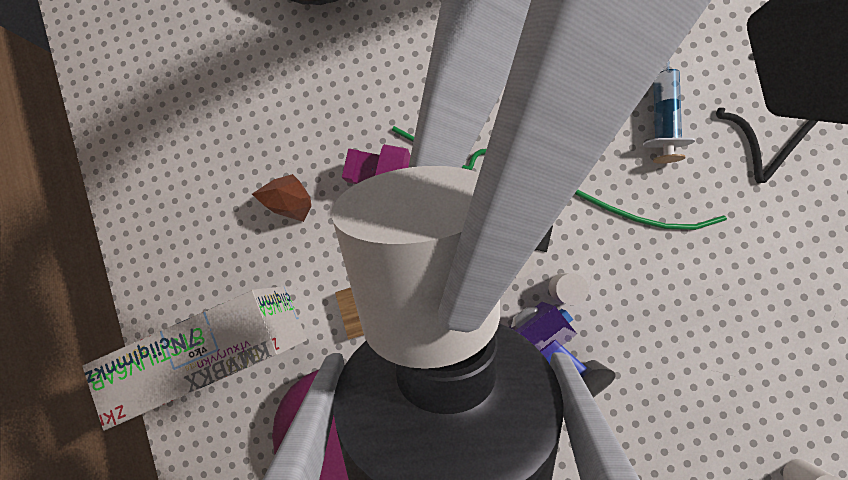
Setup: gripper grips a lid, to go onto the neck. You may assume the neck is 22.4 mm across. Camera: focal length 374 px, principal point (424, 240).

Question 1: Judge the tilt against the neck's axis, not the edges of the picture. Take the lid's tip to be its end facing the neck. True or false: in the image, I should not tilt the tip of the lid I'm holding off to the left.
False

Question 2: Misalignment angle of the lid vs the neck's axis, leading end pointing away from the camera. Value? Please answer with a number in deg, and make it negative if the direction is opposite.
4.8

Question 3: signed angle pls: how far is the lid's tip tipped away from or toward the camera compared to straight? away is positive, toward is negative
+4.8°

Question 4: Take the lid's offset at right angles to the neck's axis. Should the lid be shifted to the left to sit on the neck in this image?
No

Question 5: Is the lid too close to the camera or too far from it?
Too close

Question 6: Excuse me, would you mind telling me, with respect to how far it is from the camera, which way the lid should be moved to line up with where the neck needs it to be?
Farther from the camera
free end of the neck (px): (444, 338)
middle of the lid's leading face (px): (430, 312)
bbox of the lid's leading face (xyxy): [362, 271, 499, 369]
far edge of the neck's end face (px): (442, 307)
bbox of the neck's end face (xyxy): [394, 306, 495, 377]
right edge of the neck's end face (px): (494, 336)
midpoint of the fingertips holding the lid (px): (426, 274)
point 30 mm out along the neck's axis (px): (440, 208)
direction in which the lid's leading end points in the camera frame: [0.11, 0.84, 0.53]
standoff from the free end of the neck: 0.77 cm
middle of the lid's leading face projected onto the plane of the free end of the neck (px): (431, 341)
